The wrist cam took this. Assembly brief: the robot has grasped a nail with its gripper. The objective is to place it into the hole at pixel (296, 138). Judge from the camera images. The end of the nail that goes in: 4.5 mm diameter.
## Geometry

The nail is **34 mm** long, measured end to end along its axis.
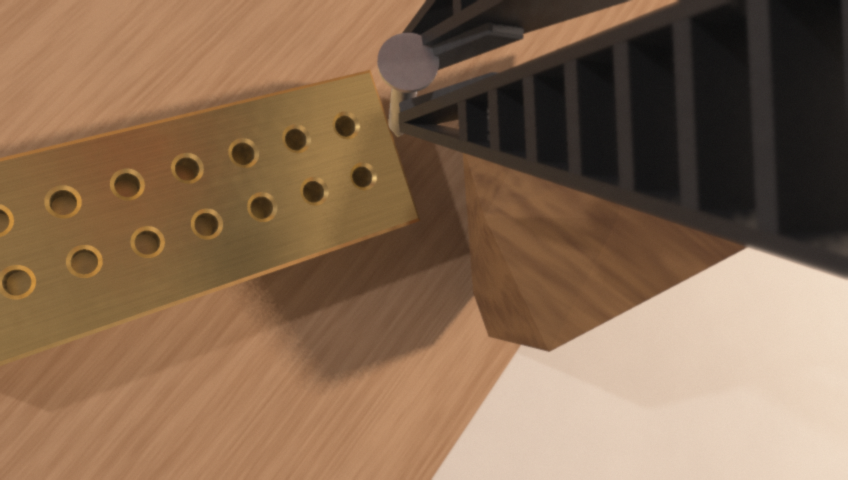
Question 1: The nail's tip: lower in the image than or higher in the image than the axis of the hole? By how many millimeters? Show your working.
Leading end at (398, 135), hole at (296, 138)
Gap along the axis ≈ 54.2 mm
Pushed straight in, it lands at (322, 178)
Its miss has a component of 37.2 px down in the image
Scale that way ≈ 3.65 px/mm
Offset = 37.2 / 3.65 = 10.2 mm
So: lower, 10.2 mm
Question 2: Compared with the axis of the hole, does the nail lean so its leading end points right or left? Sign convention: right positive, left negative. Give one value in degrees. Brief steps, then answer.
Leading end at (398, 135)
30 mm back along its center line: (406, 71)
If it were straight, that would be at (465, 96)
The difference has a component of 54.5 px left
At about 5.47 px/mm, that's 54.5 / 5.47 = 10.0 mm
Its tail end leans asin(10.0 / 30) = 19° that way, so its leading end points right
So: 19
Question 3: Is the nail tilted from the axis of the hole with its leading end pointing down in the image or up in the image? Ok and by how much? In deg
down, 7°
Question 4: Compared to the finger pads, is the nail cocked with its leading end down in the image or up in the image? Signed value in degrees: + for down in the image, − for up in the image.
12
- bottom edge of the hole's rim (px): (296, 149)
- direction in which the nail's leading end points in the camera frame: [-0.08, 0.21, 0.97]
